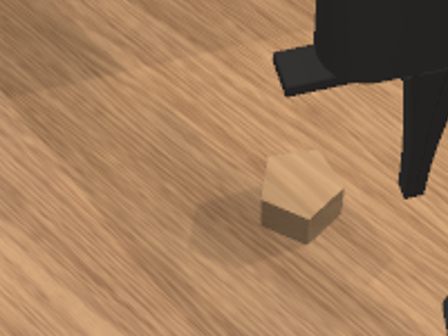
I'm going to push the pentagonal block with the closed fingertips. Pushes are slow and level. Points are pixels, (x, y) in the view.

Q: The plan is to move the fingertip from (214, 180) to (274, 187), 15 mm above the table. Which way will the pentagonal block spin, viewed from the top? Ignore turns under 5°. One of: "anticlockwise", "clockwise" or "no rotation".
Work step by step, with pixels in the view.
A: In the view, it goes mostly right.
The center of mass is at (299, 195). Projected to the push's height, it's at (299, 190).
The push's line passes through the center of mass.
Pushing right, through the center of mass, slides it with almost no turn.
Answer: no rotation
